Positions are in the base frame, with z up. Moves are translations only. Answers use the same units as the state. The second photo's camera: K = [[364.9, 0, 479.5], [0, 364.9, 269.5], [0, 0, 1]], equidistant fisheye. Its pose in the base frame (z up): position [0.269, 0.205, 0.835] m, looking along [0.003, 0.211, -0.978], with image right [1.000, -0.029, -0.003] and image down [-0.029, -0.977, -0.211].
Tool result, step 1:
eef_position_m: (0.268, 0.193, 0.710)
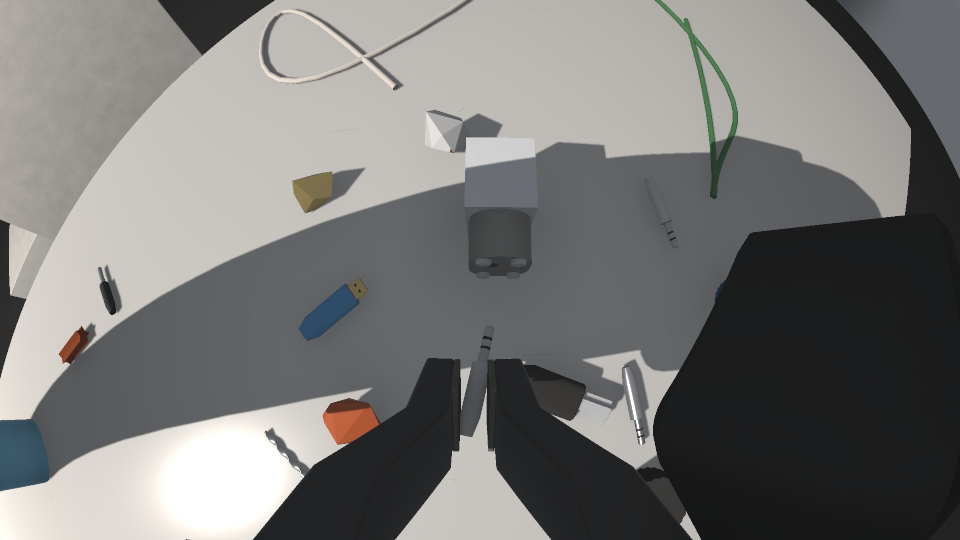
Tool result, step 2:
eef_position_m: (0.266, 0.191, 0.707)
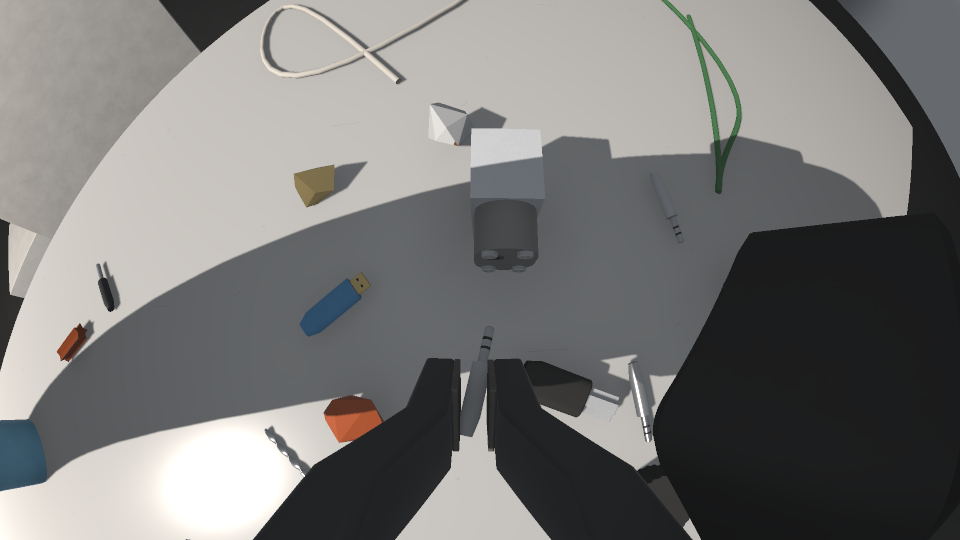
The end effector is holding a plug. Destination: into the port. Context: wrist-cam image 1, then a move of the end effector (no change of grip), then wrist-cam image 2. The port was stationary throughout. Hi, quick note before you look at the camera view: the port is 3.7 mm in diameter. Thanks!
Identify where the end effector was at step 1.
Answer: (0.268, 0.193, 0.710)

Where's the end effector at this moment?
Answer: (0.266, 0.191, 0.707)
